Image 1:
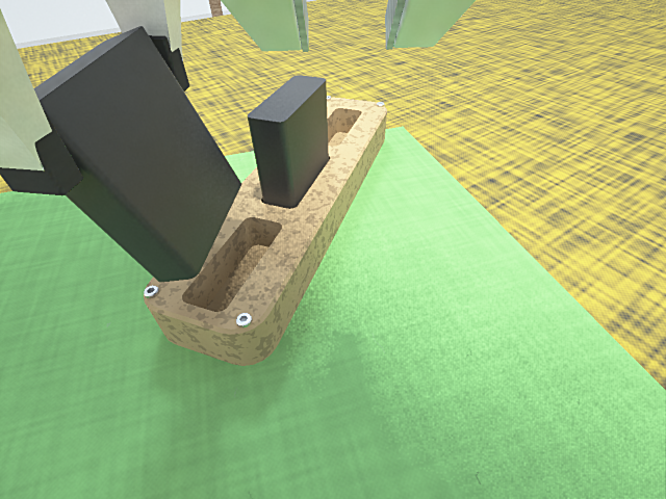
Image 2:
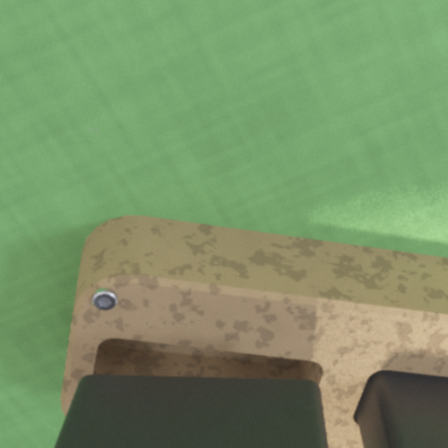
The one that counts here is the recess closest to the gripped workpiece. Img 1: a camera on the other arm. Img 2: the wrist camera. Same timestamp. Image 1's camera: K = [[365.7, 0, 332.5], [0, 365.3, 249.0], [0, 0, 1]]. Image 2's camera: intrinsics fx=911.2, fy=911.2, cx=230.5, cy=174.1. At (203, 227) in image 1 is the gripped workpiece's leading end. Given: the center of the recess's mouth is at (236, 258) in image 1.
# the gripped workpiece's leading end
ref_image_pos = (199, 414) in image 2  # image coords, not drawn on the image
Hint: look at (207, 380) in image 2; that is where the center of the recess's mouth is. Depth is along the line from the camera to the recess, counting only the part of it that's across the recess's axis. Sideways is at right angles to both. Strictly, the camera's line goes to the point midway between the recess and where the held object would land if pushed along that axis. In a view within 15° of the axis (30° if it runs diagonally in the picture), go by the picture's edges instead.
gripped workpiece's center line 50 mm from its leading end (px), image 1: (85, 80)
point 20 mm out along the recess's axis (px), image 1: (224, 215)
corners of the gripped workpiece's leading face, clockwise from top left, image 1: (208, 188), (243, 181), (196, 278), (154, 283)
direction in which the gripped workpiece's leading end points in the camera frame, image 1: [0.32, 0.66, 0.68]
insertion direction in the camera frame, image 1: [0.02, 0.72, 0.70]
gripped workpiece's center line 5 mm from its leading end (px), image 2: (197, 428)
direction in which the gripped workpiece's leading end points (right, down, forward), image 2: [0.03, -0.27, 0.96]
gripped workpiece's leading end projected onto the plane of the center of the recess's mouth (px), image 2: (197, 353)
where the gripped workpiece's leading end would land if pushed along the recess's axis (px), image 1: (215, 260)
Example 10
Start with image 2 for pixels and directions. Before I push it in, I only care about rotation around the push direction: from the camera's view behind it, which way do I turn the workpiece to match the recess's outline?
Clockwise
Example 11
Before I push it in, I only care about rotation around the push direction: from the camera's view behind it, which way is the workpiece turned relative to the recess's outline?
Counterclockwise
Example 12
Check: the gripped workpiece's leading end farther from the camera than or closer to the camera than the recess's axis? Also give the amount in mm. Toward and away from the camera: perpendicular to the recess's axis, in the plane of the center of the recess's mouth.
closer, 7.4 mm
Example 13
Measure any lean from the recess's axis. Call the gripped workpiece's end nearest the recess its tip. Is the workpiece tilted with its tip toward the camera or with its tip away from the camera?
It's tilted 17.2° with its tip away from the camera.
